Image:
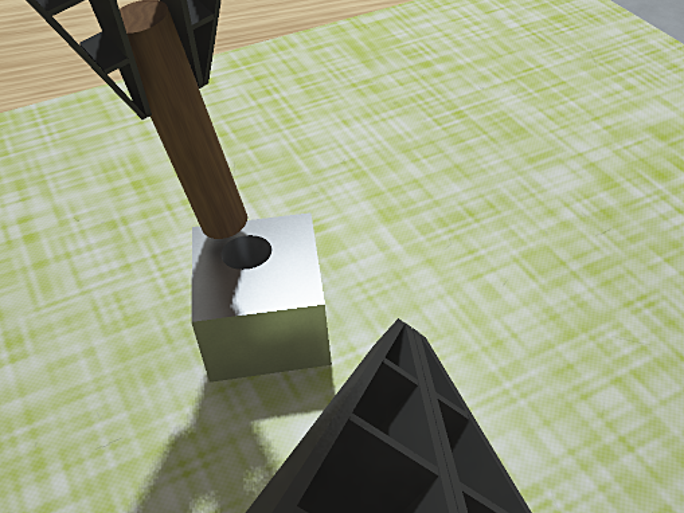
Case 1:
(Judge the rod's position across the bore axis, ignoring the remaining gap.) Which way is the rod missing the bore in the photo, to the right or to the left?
It's missing it to the left.
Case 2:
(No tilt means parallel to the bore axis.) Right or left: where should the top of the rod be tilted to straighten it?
right
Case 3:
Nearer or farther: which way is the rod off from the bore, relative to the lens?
Farther
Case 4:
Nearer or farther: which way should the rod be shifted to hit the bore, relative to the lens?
Nearer
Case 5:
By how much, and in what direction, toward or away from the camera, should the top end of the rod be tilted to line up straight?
3° away from the camera
